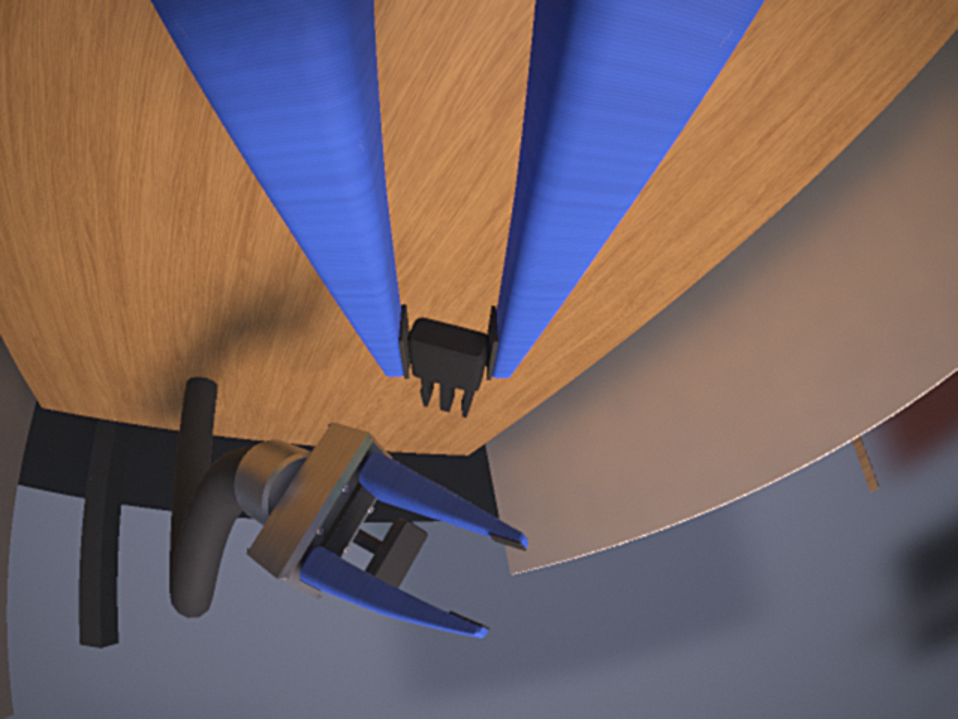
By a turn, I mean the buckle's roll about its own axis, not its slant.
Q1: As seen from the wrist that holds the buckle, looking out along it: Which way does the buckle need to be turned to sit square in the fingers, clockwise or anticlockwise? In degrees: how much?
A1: anticlockwise, 16°
